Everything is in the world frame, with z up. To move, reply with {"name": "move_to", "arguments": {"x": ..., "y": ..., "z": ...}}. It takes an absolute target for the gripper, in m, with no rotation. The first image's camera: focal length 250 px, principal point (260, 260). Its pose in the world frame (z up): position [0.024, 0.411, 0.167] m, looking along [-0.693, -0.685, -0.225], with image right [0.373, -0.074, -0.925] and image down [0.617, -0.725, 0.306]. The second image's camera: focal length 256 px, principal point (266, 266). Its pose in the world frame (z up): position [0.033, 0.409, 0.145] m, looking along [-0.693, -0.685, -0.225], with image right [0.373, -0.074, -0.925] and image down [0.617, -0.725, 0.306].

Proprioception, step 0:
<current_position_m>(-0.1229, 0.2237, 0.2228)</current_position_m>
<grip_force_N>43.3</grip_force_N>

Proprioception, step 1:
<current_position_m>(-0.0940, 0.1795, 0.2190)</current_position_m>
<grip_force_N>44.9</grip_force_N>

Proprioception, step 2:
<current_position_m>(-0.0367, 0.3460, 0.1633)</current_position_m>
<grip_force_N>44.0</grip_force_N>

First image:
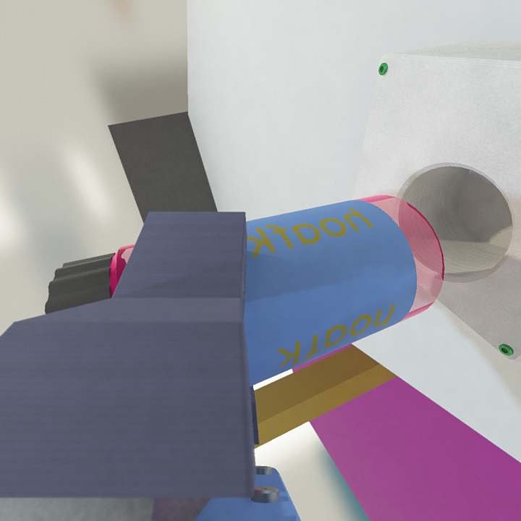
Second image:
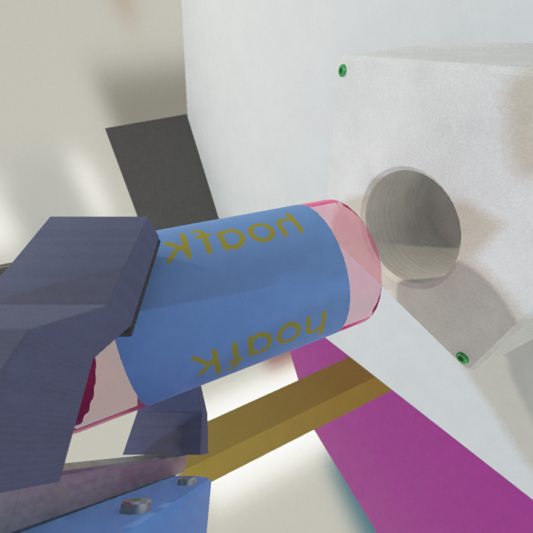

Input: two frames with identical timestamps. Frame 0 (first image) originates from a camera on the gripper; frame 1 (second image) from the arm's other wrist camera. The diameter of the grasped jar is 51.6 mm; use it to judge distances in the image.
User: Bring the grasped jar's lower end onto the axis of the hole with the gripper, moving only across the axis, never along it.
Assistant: {"name": "move_to", "arguments": {"x": -0.0423, "y": 0.3455, "z": 0.1633}}
